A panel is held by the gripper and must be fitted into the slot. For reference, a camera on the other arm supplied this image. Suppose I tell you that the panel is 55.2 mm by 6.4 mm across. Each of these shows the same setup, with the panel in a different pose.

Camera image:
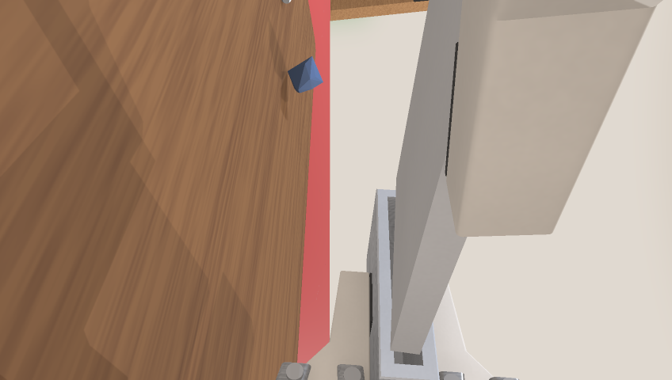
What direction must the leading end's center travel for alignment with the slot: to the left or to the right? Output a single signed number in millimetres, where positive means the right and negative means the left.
0
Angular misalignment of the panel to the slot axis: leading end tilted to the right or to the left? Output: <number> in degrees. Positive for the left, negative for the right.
0
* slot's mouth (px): (402, 267)
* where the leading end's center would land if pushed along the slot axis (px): (400, 274)
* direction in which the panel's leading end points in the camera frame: [-0.03, 0.70, 0.71]

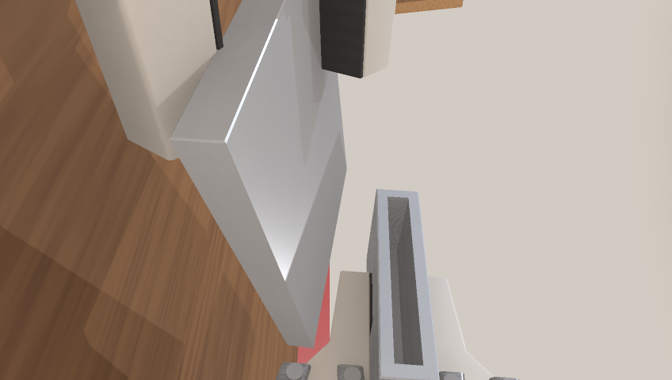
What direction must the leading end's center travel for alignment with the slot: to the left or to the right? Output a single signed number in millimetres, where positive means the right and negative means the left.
23
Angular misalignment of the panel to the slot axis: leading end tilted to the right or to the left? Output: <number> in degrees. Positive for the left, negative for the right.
-5
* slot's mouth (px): (402, 267)
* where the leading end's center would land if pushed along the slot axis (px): (321, 260)
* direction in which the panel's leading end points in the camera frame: [0.08, 0.59, 0.80]
